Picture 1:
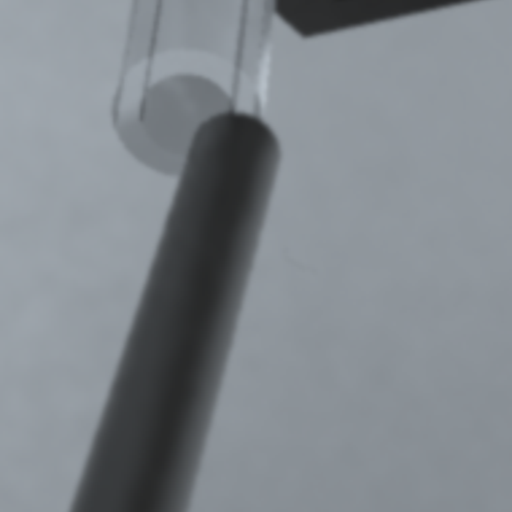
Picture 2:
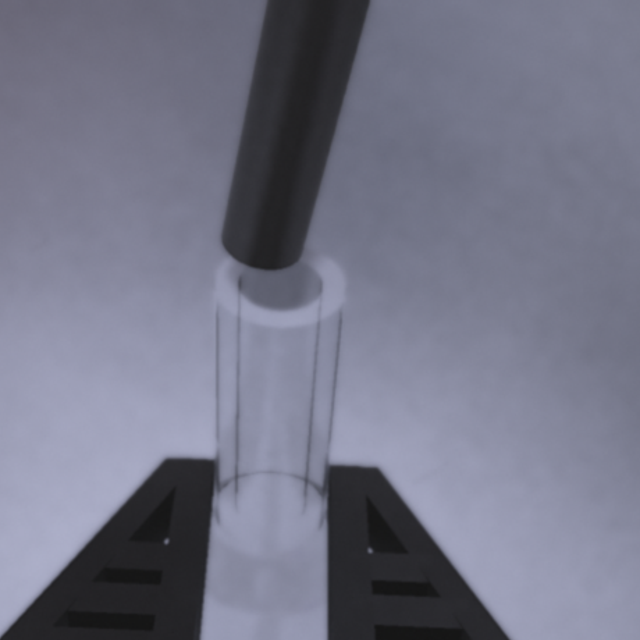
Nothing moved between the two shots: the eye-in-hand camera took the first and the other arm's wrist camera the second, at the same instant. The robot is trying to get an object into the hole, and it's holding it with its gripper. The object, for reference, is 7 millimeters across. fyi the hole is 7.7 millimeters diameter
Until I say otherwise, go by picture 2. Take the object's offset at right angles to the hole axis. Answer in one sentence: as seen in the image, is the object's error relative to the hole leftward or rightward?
Its error is leftward.
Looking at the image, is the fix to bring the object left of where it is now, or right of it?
The fix is to bring it right.
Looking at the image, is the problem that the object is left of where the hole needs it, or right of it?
It's left of it.
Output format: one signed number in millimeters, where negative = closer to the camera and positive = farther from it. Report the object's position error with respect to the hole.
-4.5
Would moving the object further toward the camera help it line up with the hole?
No
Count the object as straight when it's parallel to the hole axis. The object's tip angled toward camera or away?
away
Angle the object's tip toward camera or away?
toward
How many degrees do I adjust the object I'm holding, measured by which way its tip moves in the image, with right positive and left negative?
9°
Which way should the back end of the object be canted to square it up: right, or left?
It should be canted left.
